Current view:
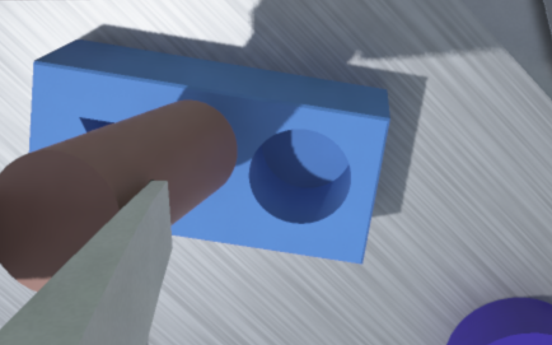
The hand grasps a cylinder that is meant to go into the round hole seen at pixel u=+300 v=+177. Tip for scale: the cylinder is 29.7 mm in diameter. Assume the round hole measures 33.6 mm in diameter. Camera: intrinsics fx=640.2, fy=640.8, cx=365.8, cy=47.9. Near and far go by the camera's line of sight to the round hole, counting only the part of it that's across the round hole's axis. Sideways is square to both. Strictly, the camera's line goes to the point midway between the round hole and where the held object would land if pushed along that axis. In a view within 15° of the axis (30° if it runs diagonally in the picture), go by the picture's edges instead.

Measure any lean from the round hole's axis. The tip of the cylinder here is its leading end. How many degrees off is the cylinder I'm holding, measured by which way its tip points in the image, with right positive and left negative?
11°
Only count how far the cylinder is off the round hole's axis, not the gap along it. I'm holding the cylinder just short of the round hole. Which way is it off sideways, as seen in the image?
Left.
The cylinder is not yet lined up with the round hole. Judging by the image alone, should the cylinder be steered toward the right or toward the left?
Toward the right
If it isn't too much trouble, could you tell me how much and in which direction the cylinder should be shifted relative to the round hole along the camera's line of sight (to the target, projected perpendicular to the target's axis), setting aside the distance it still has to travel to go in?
1.3 mm away from the camera
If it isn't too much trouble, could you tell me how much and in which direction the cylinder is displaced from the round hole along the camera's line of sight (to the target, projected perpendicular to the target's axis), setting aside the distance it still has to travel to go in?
1.3 mm toward the camera
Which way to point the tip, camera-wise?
Toward the camera.
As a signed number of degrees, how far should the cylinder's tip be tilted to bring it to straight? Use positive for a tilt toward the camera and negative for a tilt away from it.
+5°
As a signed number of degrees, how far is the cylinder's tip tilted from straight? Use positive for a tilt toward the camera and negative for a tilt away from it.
-5°
